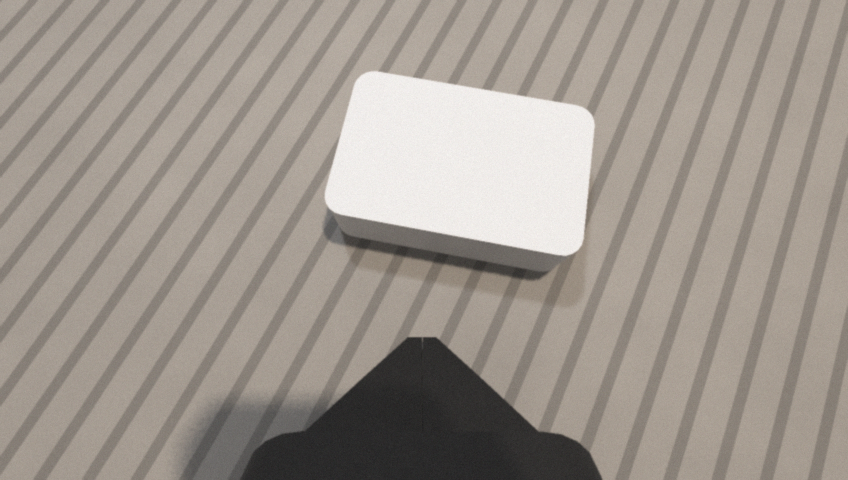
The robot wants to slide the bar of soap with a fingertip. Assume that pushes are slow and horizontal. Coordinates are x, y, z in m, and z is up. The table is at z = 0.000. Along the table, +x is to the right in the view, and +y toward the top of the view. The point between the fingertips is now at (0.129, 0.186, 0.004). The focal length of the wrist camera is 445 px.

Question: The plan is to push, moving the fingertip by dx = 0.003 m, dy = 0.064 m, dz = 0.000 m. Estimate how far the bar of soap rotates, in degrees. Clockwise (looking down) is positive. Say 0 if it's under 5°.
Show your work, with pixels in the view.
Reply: The push goes from (422, 345) to (430, 170).
In the view, it goes mostly up.
The center of mass is at (460, 173). Projected to the push's height, it's at (458, 182).
The push's line passes left of the center of mass.
Pushing up, left of the center of mass, turns it clockwise.
Answer: 18
